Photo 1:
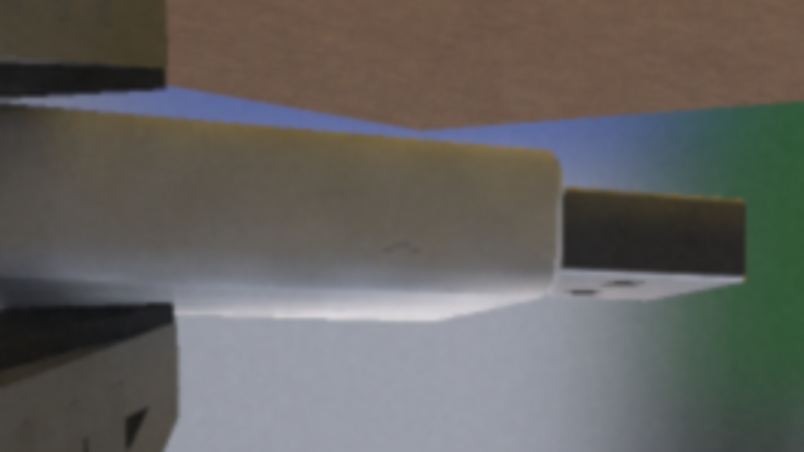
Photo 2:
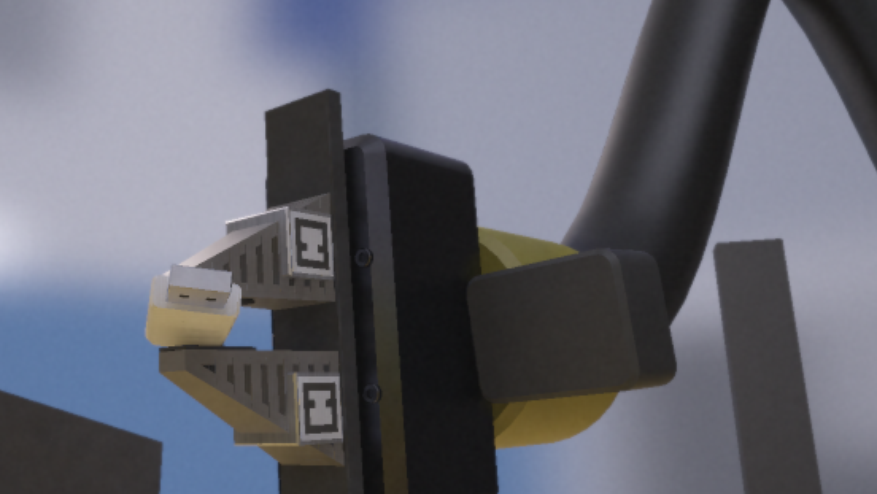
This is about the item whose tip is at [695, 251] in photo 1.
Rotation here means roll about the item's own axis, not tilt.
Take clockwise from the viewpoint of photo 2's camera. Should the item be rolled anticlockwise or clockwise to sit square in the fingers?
anticlockwise
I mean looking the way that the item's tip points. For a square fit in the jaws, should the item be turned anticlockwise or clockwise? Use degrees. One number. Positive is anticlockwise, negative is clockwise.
-9
